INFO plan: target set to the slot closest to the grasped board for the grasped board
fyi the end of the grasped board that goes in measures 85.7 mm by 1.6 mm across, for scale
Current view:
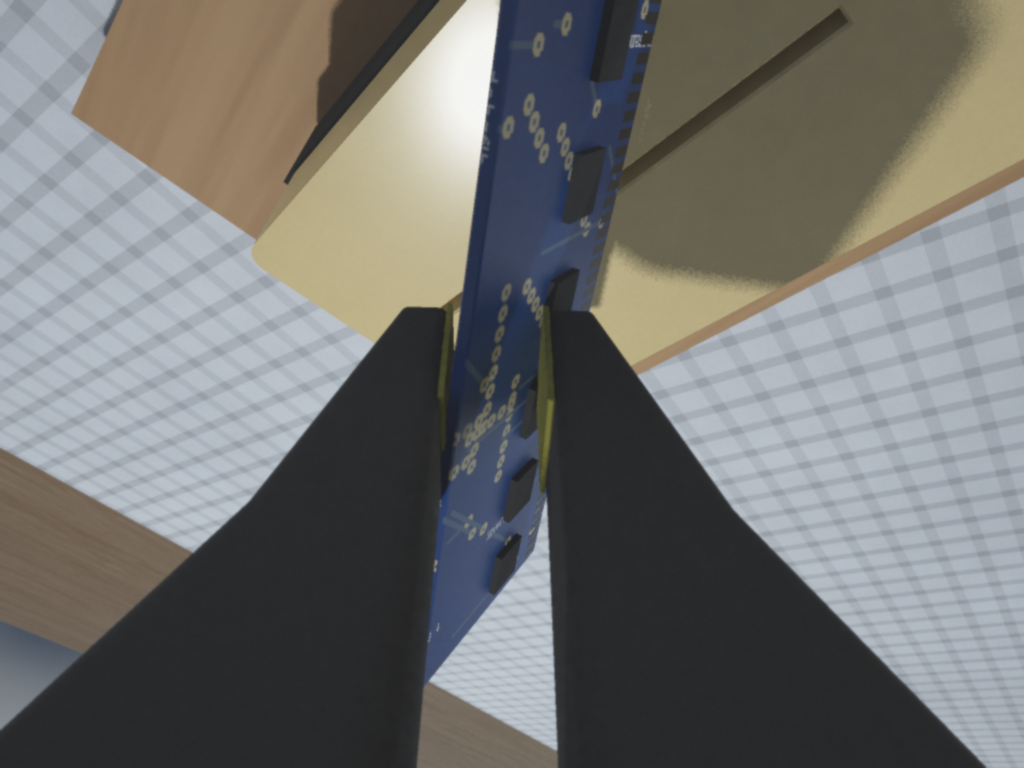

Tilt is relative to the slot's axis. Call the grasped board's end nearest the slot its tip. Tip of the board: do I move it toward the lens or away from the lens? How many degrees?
Toward the lens, 22.4°
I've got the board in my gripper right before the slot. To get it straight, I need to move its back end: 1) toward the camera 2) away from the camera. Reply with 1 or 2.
2
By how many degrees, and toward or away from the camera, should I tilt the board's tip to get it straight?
22.4 degrees, toward the camera.
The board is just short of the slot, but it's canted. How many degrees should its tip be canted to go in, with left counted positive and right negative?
+22.0°
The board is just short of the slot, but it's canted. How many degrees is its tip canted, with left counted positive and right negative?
-22.0°
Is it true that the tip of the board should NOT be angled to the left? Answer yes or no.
no
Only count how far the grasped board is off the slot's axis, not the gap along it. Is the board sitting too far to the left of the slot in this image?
No
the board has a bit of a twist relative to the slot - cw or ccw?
ccw
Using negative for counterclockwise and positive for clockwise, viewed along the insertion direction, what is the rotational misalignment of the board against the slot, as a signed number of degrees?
-40.8°
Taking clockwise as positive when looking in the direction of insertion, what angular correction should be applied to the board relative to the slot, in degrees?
40.8°
